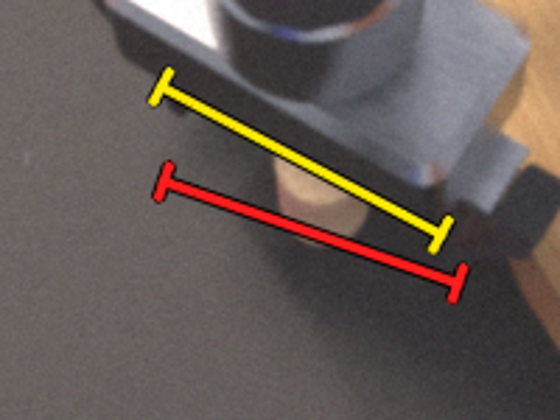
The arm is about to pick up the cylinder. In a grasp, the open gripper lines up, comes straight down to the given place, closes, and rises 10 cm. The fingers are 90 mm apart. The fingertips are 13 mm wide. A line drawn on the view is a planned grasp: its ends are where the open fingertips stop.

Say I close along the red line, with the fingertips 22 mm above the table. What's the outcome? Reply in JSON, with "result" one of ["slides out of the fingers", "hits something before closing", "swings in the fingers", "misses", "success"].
{"result": "slides out of the fingers"}
